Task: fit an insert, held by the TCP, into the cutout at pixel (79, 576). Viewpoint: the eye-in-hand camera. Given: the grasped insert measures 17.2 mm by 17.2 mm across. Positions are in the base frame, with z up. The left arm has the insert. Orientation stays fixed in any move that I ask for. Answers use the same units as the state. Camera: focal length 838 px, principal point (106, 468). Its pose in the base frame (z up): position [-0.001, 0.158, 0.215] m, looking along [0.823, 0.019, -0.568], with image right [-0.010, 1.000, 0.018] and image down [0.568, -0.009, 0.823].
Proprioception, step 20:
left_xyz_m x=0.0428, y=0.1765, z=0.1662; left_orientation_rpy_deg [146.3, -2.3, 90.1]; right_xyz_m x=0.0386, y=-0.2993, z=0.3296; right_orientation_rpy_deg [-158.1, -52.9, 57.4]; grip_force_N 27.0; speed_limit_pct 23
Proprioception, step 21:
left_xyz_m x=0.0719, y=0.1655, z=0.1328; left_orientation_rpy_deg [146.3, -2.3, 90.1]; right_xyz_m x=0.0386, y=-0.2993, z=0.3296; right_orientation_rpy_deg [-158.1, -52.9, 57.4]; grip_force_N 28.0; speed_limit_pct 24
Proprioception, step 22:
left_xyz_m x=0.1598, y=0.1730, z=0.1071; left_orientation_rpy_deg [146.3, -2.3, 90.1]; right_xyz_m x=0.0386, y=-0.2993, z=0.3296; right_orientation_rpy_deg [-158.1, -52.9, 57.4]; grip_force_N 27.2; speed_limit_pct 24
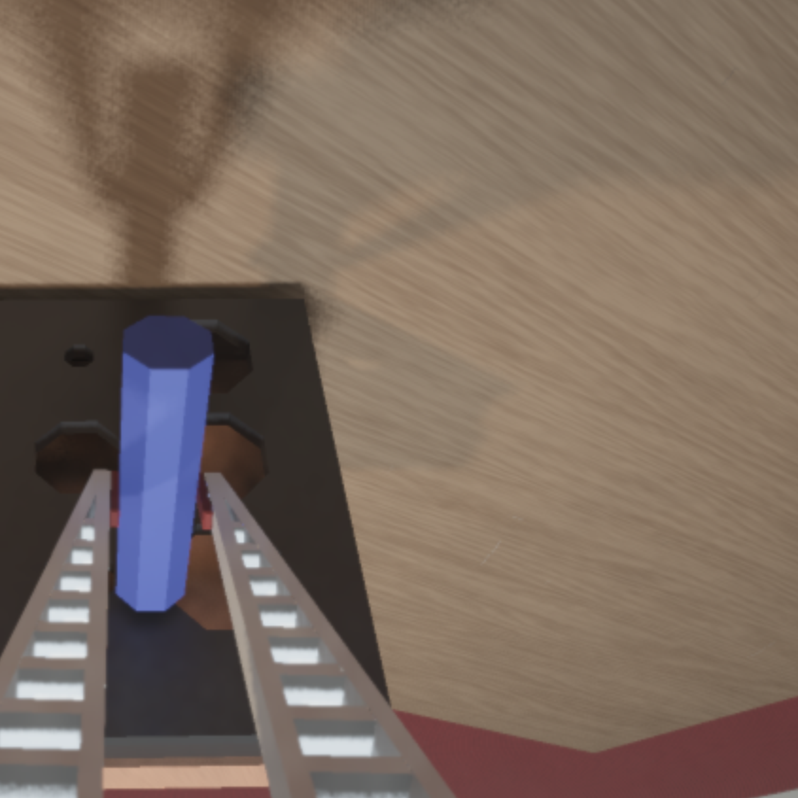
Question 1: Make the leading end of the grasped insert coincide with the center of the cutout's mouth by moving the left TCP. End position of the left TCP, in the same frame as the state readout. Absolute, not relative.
x=0.1635, y=0.1546, z=0.1030
